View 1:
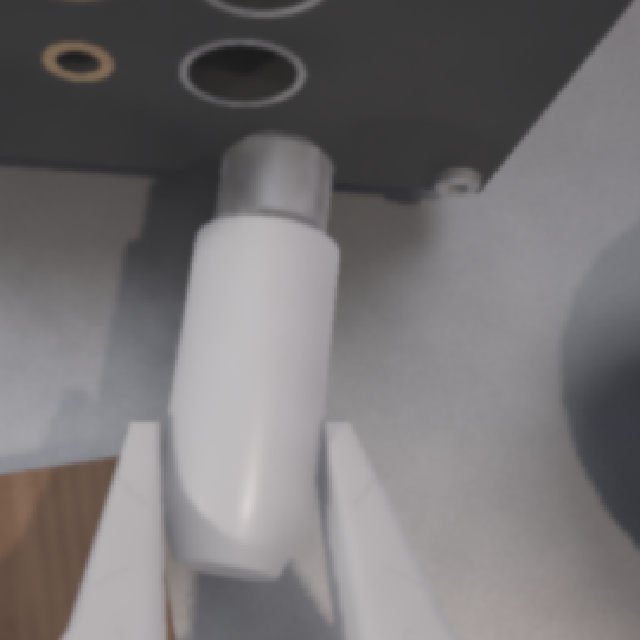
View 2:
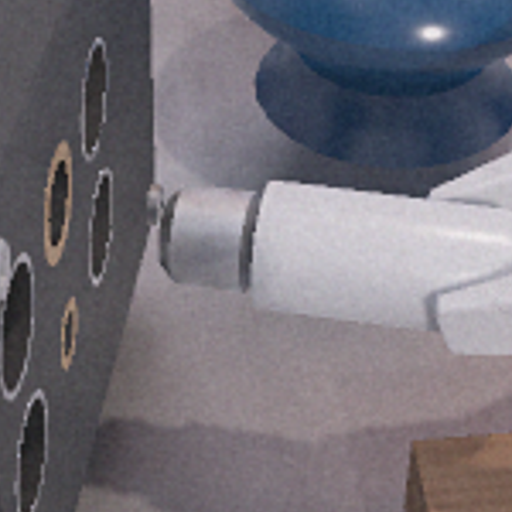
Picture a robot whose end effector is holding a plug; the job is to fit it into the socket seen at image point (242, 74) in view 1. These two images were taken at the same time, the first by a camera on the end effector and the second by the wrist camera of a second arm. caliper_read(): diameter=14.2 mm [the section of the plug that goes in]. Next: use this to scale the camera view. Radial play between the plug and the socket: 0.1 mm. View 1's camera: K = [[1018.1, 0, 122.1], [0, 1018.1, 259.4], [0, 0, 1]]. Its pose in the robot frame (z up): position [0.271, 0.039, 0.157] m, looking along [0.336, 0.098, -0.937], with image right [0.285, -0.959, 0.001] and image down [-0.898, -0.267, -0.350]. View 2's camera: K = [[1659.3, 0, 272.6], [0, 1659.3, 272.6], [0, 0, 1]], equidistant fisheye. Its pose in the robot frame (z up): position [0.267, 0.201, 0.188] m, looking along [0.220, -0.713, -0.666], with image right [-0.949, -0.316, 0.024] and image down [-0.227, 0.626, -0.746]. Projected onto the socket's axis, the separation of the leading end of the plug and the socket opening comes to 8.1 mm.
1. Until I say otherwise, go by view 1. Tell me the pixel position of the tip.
(279, 150)
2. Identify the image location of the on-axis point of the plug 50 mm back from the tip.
(229, 536)
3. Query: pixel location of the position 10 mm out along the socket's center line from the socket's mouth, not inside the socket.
(238, 143)
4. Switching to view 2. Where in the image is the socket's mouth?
(101, 226)
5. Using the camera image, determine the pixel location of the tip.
(167, 231)
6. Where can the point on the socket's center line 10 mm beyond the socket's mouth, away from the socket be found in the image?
(173, 233)
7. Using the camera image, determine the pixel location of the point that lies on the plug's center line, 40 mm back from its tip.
(450, 268)
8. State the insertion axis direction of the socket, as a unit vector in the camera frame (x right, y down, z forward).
[-0.99, -0.10, 0.07]
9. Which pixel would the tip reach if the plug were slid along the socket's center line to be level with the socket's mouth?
(110, 226)
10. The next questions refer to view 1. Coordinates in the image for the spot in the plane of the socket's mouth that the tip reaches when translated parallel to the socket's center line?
(281, 96)
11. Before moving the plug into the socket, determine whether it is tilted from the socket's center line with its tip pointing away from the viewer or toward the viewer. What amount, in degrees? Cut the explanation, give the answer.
away, 2 degrees
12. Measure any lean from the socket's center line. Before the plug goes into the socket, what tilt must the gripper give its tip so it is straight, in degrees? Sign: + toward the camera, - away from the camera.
+2°
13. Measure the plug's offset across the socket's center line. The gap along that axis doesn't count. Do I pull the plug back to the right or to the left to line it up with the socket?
left
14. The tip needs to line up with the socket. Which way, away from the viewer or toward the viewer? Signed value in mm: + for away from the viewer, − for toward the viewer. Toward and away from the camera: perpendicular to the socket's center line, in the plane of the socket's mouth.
-5.5
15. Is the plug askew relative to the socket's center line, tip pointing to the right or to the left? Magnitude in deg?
right, 5 degrees
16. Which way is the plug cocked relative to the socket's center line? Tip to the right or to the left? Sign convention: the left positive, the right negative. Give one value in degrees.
-5
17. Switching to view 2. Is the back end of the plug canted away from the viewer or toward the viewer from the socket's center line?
toward
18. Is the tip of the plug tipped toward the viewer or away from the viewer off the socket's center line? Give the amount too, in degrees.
away, 5 degrees
